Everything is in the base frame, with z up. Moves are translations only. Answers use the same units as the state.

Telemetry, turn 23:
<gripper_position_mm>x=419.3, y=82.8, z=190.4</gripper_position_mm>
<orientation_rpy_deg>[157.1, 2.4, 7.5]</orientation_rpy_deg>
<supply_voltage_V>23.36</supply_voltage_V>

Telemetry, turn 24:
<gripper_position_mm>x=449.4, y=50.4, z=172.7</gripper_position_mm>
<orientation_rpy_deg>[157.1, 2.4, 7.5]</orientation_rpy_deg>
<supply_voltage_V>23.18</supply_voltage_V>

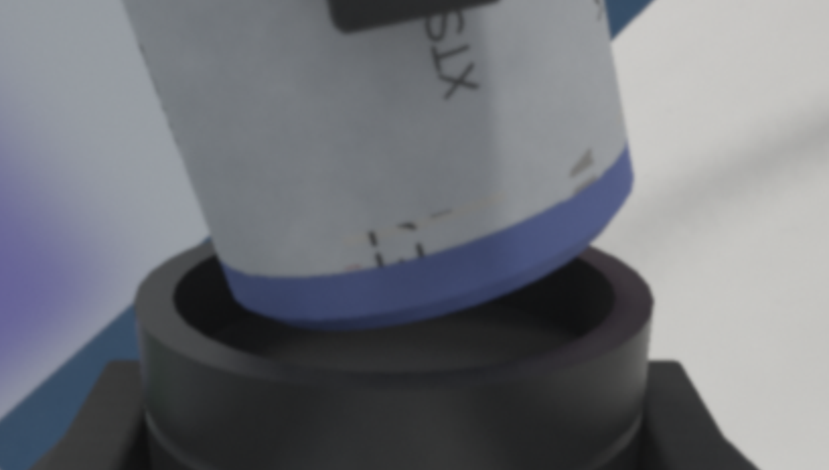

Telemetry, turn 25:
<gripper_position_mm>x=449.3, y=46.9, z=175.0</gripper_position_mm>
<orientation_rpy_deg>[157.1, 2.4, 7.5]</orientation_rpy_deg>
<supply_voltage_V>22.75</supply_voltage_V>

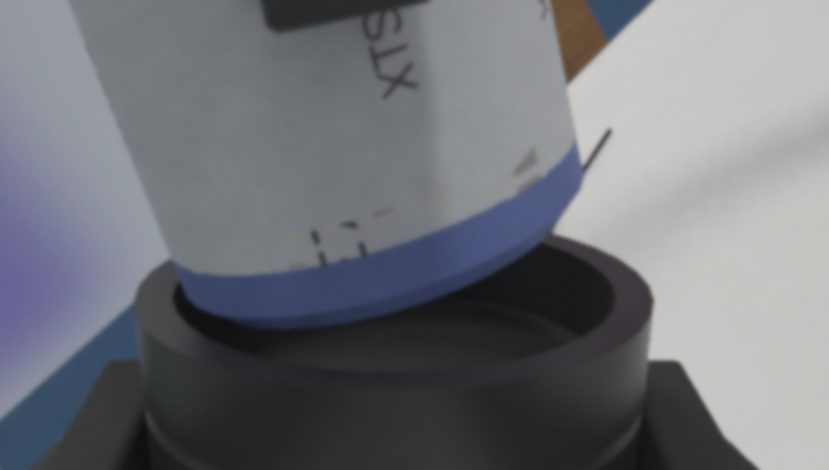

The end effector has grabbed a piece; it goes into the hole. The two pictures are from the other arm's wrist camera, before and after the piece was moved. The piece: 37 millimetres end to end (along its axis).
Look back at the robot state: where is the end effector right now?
x=449.3, y=46.9, z=175.0
